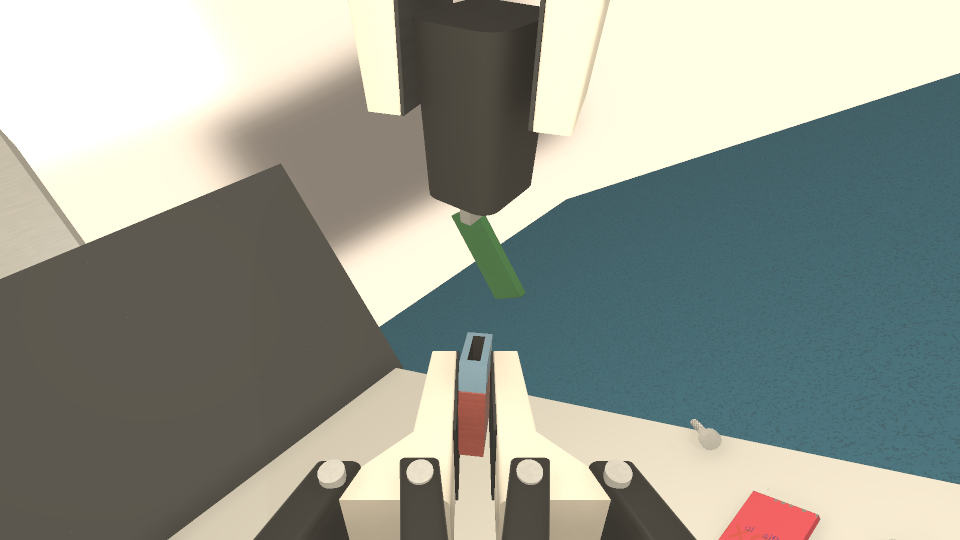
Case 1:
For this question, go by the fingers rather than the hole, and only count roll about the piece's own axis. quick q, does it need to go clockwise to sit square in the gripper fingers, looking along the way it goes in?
no

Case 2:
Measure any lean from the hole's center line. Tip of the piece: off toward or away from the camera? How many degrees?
Away, 20°

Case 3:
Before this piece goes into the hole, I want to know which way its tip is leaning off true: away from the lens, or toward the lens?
Away from the lens

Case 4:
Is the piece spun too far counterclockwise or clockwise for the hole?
Clockwise

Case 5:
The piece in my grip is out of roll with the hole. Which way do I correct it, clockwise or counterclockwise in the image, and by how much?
Counterclockwise, by 28°.

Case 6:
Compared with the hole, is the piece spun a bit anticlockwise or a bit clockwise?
clockwise
